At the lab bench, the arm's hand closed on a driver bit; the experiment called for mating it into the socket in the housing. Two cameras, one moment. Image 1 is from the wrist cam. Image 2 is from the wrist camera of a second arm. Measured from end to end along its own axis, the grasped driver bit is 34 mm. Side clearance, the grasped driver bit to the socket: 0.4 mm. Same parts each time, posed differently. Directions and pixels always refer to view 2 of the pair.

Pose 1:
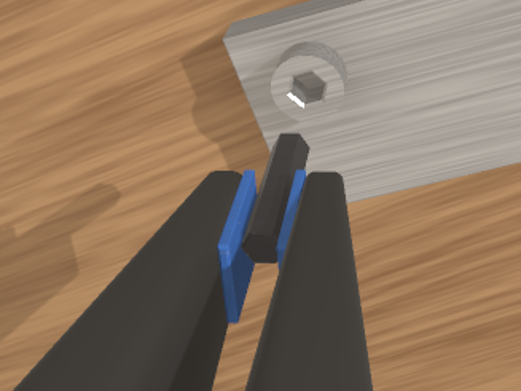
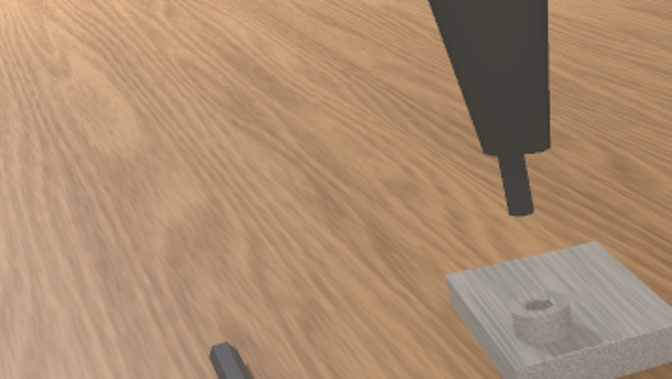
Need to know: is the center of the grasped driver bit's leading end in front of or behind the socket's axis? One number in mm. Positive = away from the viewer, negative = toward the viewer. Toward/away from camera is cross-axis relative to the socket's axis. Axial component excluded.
0.0
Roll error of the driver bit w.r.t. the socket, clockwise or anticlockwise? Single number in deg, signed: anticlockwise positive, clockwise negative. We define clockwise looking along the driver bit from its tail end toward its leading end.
-16.0
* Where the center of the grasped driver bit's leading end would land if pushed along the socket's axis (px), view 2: x=539, y=303

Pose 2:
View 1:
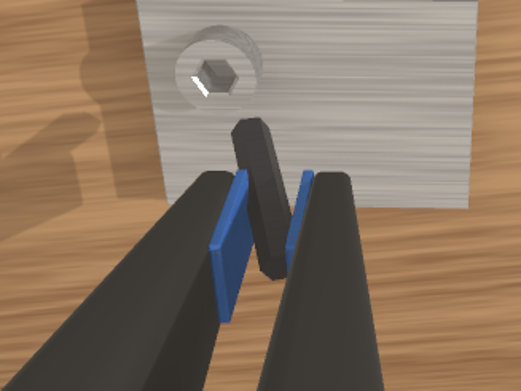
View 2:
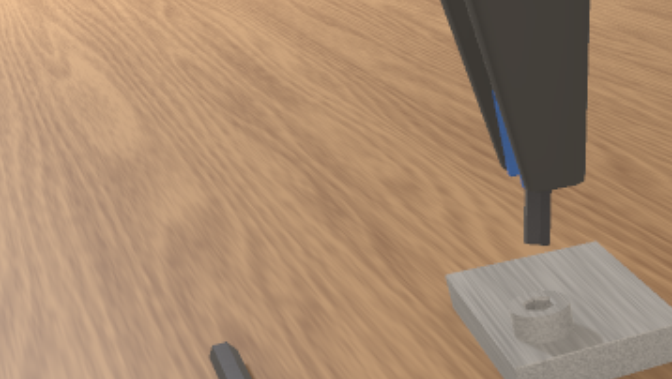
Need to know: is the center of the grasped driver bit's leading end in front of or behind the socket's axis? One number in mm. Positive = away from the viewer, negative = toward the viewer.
10.0
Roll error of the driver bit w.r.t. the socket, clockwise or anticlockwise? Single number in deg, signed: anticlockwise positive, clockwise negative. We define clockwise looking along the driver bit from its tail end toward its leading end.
-4.1
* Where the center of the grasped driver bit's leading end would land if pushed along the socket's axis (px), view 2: x=544, y=287

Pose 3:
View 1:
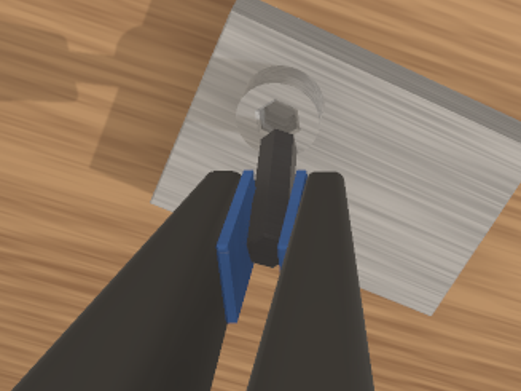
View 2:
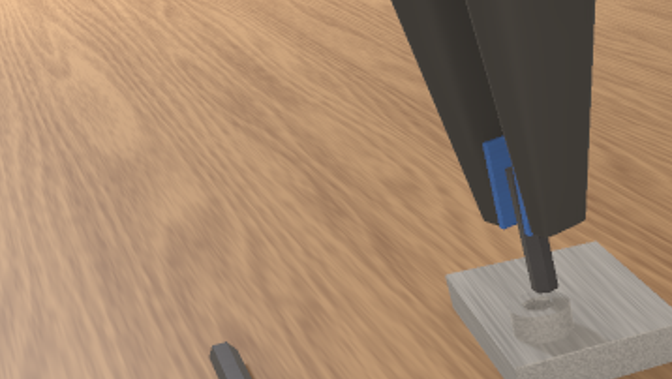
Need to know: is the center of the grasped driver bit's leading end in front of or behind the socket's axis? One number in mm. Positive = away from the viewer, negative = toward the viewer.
2.8
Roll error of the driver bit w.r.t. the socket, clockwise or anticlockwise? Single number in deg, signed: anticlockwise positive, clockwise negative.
3.4
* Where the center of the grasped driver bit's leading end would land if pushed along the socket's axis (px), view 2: x=547, y=298
